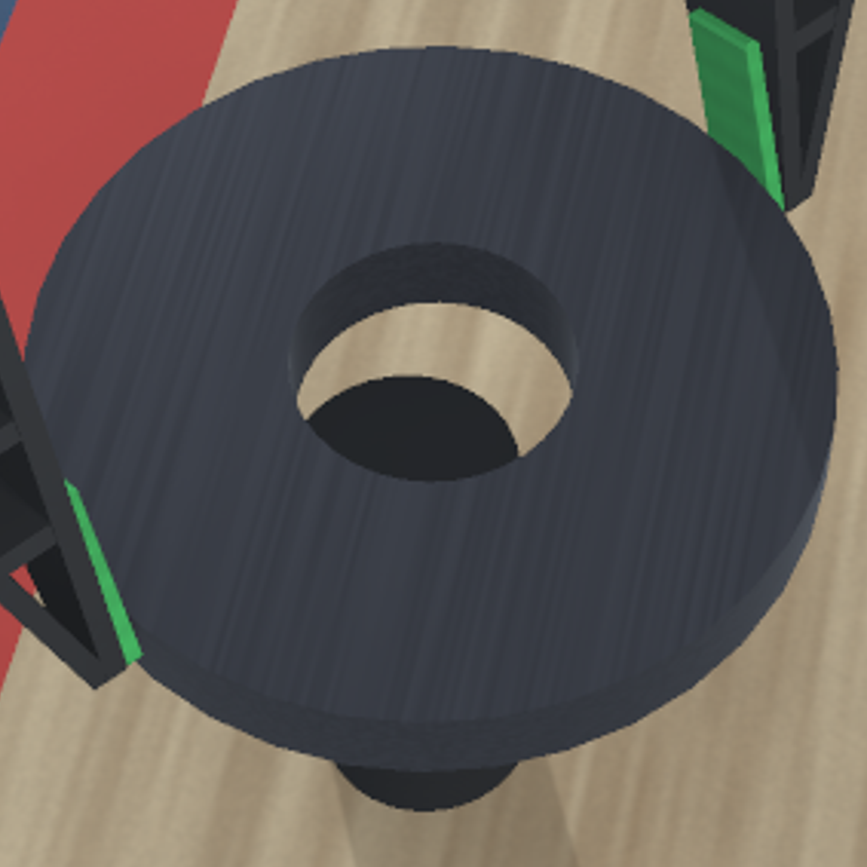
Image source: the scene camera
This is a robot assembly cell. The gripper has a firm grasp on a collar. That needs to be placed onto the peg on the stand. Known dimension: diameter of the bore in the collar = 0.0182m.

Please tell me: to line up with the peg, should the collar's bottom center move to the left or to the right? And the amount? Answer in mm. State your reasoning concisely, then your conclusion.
Bottom at (435, 417), peg at (402, 470)
Gap along the axis ≈ 5.3 mm
Pushed straight on, it lands at (439, 463)
Its miss has a component of 36.9 px to the right
Scale that way ≈ 15.17 px/mm
Offset = 36.9 / 15.17 = 2.4 mm
Answer: left, 2.4 mm

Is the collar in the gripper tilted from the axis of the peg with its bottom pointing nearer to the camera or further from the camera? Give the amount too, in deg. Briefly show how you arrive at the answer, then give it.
If it were straight, the collar would be seen about 35° from end-on
It's seen about 33° from end-on
Its top leans 35 - 33 = 2° nearer to the camera, so its bottom points further from the camera
Answer: further, 2 degrees

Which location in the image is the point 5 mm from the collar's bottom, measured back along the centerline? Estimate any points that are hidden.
(433, 374)

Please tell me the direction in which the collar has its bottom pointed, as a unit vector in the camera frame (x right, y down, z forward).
[-0.04, 0.55, 0.83]

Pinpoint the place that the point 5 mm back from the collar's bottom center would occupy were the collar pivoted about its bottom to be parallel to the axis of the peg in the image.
(431, 371)

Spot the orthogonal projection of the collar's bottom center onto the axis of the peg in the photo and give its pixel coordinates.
(398, 424)
